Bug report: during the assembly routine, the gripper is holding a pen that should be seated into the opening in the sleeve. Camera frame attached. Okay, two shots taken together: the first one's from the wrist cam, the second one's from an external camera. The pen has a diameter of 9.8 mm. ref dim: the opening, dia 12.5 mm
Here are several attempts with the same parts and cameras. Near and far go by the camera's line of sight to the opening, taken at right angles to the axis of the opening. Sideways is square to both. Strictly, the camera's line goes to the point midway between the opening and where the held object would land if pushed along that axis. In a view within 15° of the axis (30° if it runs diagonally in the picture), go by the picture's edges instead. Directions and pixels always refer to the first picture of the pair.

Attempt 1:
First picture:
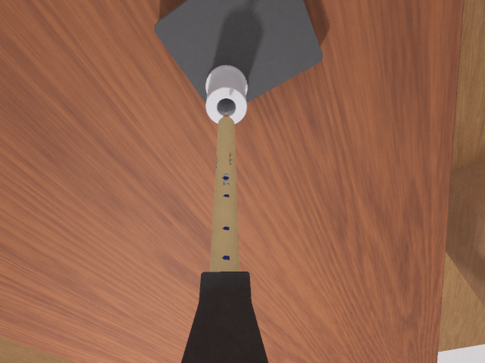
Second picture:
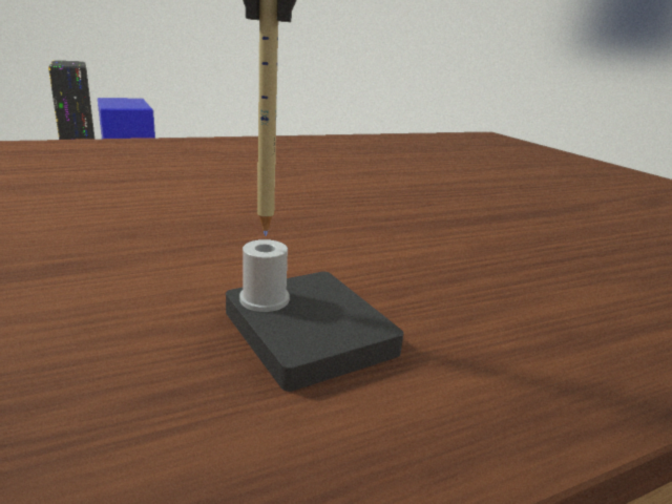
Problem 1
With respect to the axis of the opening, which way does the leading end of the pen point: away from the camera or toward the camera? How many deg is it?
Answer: 0°
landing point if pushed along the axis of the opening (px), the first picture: (226, 107)

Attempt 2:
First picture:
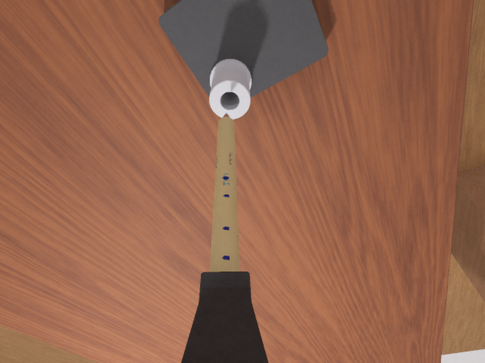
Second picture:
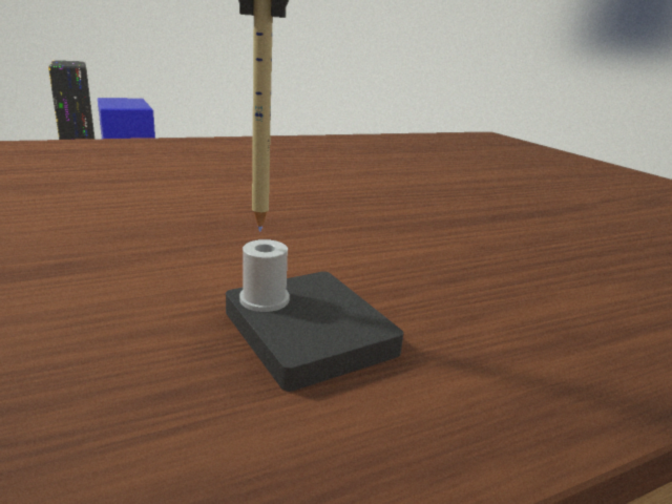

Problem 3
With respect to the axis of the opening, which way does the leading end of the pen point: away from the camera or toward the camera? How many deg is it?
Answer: 0°
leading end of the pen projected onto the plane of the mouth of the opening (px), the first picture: (226, 106)

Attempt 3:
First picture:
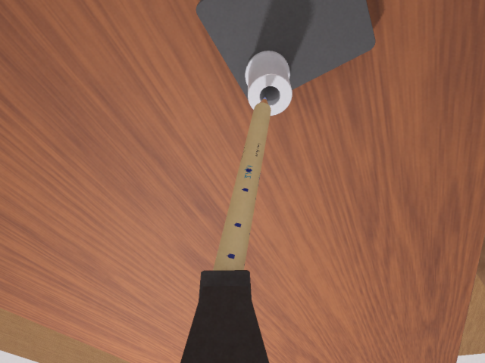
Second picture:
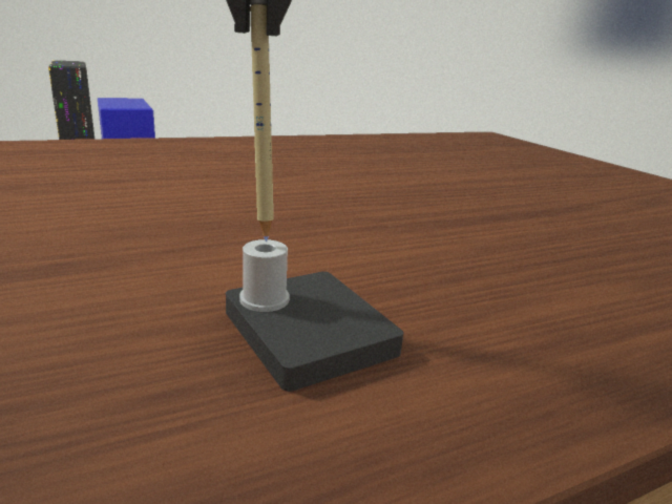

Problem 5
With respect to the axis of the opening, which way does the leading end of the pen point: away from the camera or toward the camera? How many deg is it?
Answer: 2° toward
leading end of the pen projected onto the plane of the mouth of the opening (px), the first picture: (264, 95)

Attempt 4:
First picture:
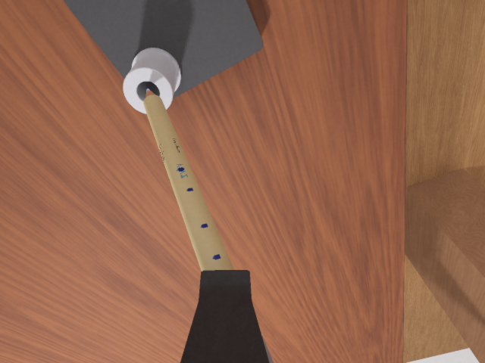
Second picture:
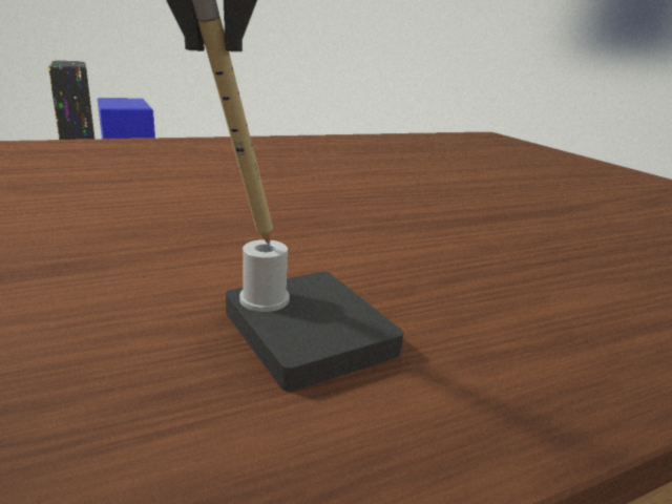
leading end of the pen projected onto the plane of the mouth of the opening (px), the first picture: (148, 88)
